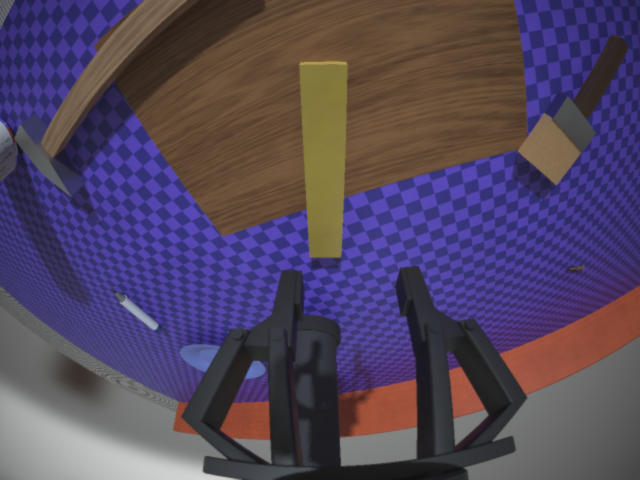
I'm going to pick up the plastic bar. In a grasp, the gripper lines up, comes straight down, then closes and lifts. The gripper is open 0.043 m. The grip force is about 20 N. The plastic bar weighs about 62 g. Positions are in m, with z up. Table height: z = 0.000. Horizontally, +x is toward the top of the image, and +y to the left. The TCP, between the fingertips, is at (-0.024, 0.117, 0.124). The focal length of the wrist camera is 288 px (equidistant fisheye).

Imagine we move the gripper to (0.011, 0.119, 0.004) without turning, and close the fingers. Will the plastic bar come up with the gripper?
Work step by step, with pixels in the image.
Open fingertips: (306, 115) and (366, 114)
Their height above the table: 0.004 m
Way in: a finger hits the plastic bar at (306, 128).
Answer: No.
